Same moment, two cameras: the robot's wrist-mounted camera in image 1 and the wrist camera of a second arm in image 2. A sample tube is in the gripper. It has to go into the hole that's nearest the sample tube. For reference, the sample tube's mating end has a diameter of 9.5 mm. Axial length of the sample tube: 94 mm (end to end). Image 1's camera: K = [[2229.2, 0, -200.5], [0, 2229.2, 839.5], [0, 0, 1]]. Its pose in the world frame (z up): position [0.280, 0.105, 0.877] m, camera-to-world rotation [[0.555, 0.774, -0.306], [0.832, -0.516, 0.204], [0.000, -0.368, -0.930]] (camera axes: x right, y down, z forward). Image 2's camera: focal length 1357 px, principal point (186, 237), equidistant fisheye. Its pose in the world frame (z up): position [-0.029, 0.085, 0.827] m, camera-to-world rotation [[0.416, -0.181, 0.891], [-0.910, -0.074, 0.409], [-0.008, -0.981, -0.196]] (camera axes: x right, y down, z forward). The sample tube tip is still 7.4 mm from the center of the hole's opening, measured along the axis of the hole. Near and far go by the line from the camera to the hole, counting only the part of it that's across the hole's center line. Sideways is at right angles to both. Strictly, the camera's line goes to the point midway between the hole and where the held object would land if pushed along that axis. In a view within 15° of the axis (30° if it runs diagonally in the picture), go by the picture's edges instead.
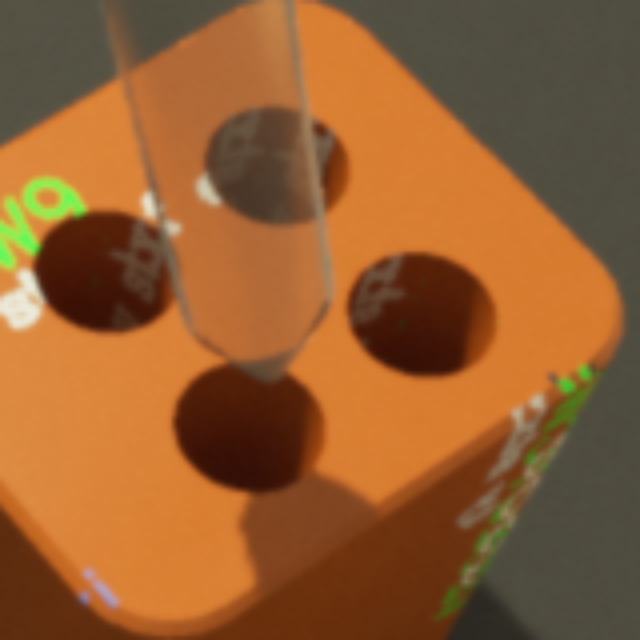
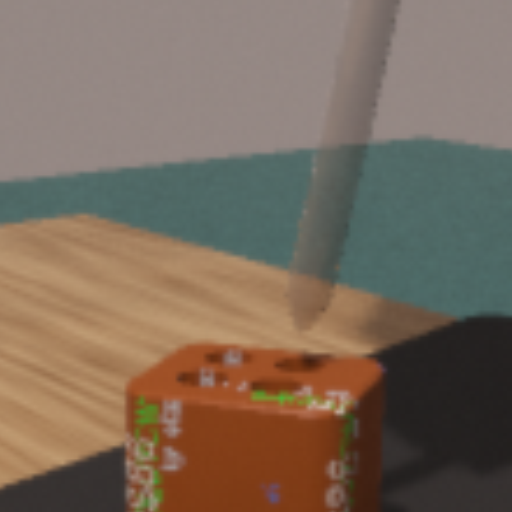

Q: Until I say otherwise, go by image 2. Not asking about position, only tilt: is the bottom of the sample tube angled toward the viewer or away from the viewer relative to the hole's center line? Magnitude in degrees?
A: away, 13°
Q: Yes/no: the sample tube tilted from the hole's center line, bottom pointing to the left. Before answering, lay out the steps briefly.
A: Bottom at (300, 330)
50 mm back along its center line: (350, 107)
If it were straight, that would be at (302, 90)
The difference has a component of 47.6 px to the right
At about 5.05 px/mm, that's 47.6 / 5.05 = 9.4 mm
Its top leans asin(9.4 / 50) = 11° that way, so its bottom points to the left
=> yes
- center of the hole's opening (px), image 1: (249, 426)
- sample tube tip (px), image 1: (270, 365)
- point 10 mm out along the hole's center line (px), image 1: (278, 342)
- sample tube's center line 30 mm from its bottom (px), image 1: (211, 70)
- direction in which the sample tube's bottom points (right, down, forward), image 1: [0.29, 0.34, 0.89]
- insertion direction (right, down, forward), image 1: [0.00, 0.37, 0.93]
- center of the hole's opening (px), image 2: (299, 365)
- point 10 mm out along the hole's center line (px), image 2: (300, 319)
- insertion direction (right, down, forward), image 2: [0.01, 0.98, 0.20]
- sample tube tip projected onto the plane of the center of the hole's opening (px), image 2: (300, 365)
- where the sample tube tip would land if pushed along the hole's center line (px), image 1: (249, 427)
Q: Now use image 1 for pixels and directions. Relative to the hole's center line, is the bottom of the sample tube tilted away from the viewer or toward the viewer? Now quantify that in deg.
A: away, 7°
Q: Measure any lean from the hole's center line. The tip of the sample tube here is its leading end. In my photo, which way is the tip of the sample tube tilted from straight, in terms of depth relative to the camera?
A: Away from the camera
